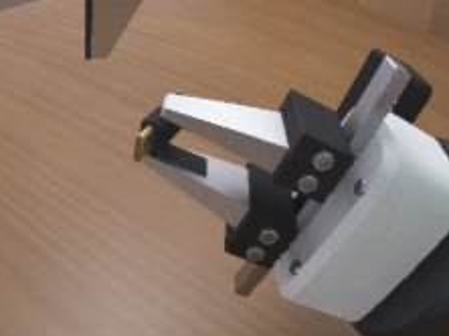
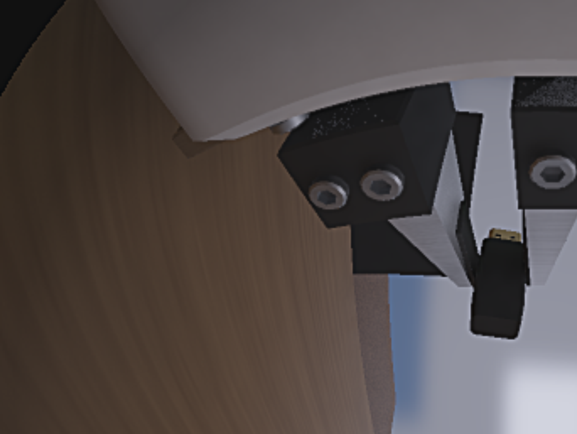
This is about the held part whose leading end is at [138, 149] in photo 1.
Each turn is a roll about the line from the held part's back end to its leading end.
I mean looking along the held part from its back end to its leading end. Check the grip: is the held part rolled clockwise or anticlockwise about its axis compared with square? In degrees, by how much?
13.1 degrees clockwise

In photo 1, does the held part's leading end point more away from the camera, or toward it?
toward
